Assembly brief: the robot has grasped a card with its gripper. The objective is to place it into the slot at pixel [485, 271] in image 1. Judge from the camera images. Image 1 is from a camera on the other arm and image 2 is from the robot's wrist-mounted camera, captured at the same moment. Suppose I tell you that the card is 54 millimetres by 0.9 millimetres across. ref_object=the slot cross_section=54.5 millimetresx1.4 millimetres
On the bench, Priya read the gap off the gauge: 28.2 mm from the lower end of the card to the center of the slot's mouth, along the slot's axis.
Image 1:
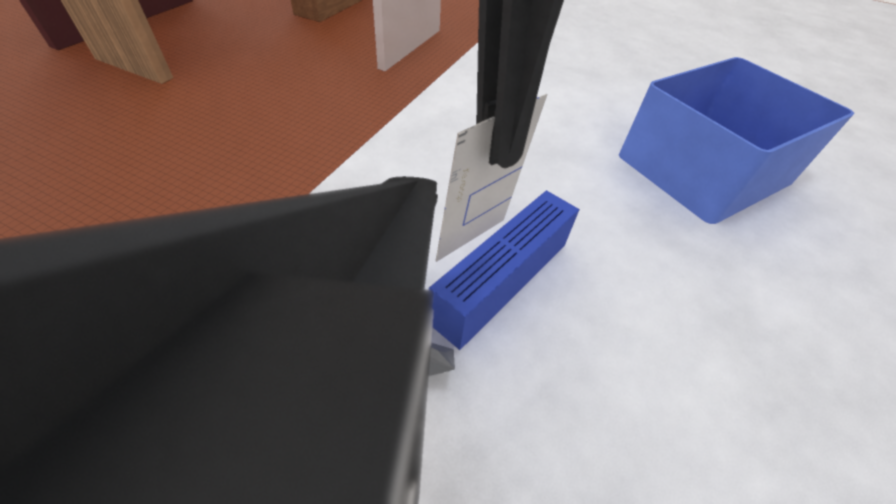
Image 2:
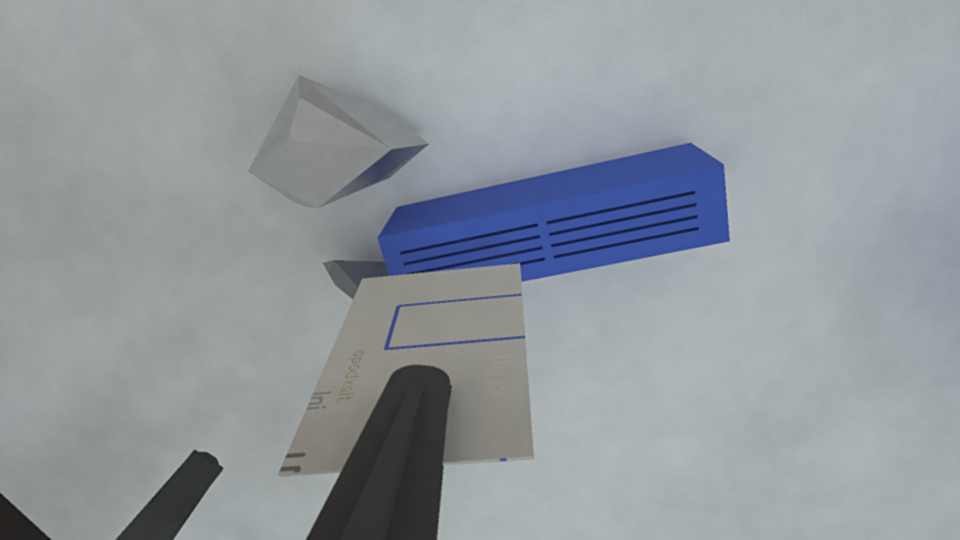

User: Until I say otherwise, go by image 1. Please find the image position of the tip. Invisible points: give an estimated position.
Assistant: (471, 239)

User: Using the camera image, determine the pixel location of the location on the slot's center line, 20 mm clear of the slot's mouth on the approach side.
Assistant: (489, 251)

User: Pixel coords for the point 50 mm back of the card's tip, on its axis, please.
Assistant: (488, 175)

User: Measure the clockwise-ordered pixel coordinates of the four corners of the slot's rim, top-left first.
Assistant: (457, 295), (509, 248), (511, 250), (459, 296)

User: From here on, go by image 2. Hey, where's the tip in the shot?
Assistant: (440, 272)

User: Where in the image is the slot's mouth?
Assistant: (473, 261)

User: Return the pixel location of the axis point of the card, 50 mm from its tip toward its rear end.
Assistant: (423, 361)

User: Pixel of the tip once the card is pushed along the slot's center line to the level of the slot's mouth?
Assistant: (448, 243)

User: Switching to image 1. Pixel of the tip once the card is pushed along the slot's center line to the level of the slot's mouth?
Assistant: (466, 269)

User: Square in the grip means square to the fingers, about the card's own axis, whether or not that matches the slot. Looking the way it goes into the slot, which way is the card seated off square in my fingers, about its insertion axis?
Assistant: Counterclockwise

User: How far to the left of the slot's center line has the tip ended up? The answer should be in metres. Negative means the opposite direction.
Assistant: 0.012

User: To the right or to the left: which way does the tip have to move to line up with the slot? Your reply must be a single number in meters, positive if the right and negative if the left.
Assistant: 0.012

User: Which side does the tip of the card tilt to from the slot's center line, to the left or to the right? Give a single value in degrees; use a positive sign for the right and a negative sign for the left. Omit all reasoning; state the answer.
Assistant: -4

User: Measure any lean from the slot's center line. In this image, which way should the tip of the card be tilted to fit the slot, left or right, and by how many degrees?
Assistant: Right, 4 degrees

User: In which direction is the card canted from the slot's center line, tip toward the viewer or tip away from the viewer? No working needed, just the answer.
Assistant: away

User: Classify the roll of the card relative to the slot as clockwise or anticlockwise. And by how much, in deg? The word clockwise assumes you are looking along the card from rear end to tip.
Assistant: clockwise, 6°

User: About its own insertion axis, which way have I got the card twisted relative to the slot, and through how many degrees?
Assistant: Clockwise, through 6 degrees.

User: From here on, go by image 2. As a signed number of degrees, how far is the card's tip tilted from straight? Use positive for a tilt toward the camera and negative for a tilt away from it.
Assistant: +5°
